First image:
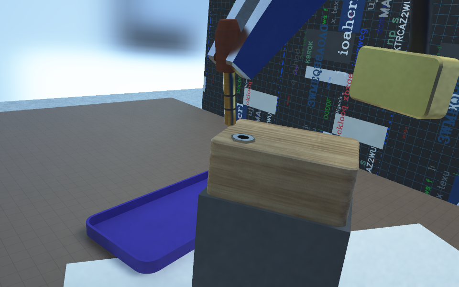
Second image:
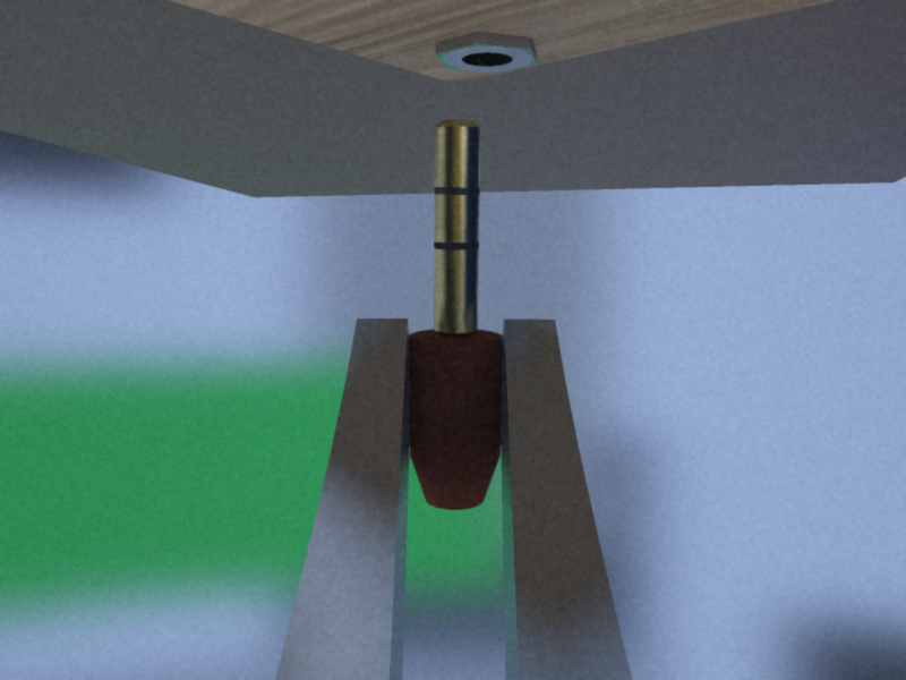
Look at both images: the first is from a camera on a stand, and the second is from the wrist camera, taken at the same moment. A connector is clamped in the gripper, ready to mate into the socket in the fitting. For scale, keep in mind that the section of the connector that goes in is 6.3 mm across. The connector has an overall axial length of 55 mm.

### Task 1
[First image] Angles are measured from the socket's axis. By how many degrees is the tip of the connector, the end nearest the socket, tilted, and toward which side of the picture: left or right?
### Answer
7° to the right
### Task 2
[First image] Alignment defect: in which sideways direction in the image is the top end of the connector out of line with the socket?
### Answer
Left
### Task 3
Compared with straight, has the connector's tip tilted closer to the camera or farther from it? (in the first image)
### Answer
Farther from the camera.
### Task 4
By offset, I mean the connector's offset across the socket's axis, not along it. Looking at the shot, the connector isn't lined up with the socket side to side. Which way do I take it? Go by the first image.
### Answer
Right
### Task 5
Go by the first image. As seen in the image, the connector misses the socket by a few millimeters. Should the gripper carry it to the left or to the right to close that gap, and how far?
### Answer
To the right, 8 mm
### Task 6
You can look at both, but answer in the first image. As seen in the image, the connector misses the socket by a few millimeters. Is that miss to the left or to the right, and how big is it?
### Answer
To the left, 8 mm
